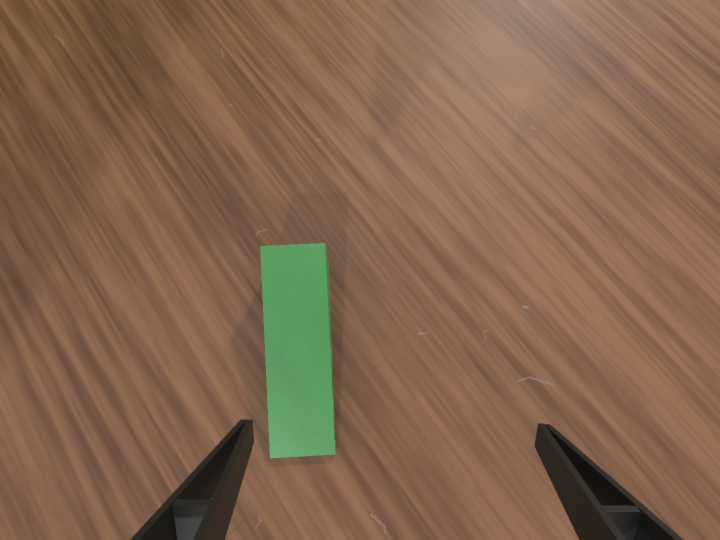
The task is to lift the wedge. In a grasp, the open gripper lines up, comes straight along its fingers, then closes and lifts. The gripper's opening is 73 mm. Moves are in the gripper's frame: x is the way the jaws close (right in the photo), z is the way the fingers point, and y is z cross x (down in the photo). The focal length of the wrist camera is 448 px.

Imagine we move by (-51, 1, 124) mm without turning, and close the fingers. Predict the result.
It's held firmly, and lifts cleanly.
